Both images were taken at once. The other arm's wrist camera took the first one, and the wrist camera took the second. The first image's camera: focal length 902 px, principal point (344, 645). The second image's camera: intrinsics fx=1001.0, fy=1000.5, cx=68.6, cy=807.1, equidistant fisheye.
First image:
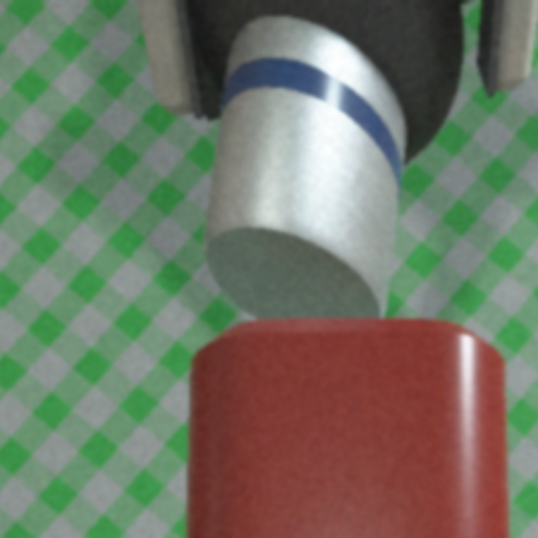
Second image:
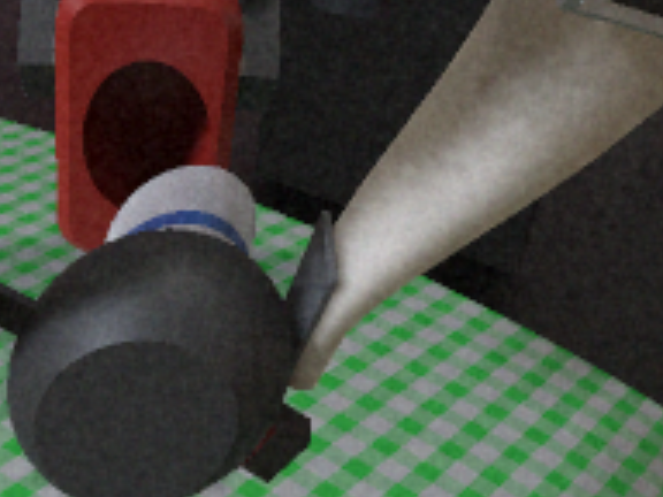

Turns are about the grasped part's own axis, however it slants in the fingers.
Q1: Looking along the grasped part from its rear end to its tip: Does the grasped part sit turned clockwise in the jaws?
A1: yes
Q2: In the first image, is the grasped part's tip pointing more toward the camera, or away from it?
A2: toward
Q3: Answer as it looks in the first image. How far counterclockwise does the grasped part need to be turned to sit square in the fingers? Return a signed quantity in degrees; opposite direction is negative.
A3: -27
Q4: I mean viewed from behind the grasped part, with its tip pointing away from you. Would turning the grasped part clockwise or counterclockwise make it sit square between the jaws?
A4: counterclockwise
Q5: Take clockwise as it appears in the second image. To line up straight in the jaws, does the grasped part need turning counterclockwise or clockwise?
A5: counterclockwise
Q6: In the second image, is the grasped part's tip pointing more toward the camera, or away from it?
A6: away
